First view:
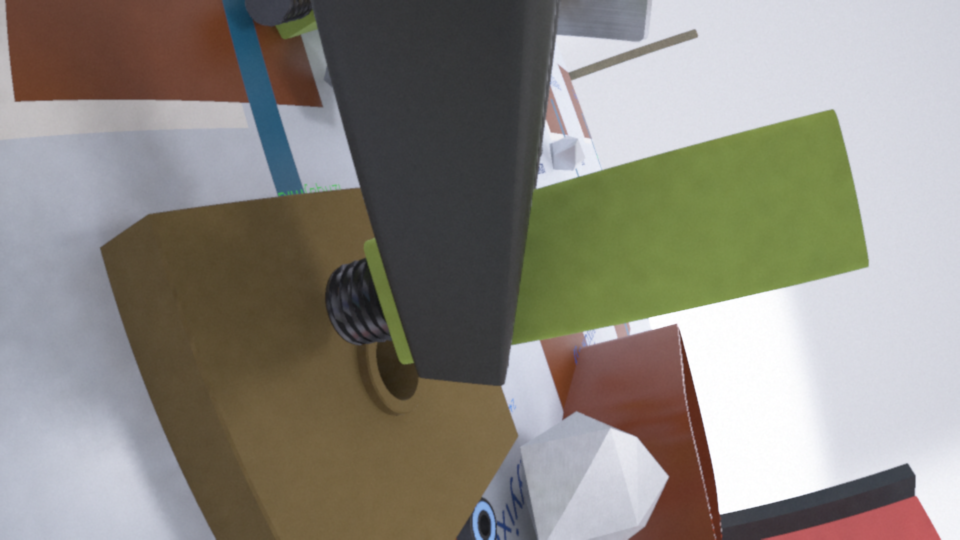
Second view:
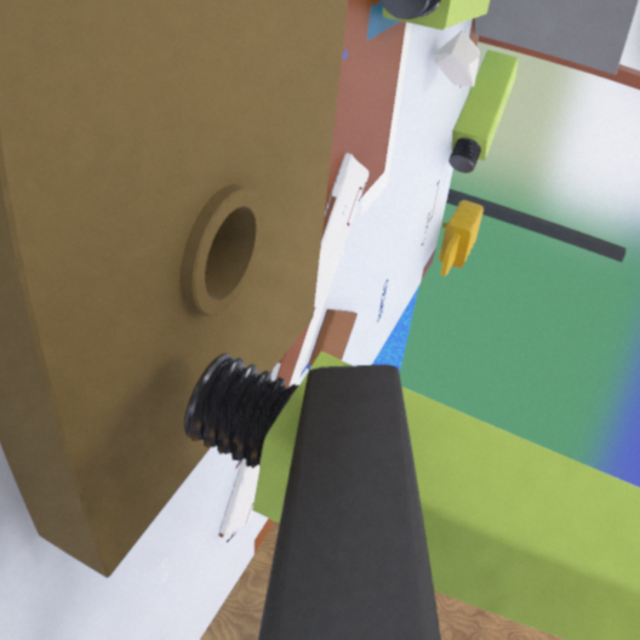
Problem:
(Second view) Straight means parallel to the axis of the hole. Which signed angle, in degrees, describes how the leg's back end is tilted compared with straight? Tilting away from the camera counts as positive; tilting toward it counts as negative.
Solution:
+5°
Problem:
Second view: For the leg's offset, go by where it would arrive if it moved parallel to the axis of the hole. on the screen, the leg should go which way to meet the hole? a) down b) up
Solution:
b
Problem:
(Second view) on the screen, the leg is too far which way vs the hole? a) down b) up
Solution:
a
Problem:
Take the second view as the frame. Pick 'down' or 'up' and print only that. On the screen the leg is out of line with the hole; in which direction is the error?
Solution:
down
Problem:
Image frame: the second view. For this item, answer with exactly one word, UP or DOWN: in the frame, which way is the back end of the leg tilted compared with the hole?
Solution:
DOWN
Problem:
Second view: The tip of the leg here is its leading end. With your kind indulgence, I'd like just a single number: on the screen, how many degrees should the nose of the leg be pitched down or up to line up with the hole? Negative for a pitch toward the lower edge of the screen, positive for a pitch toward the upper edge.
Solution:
-2°
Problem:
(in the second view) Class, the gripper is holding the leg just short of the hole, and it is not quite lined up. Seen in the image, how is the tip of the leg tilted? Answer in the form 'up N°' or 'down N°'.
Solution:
up 2°
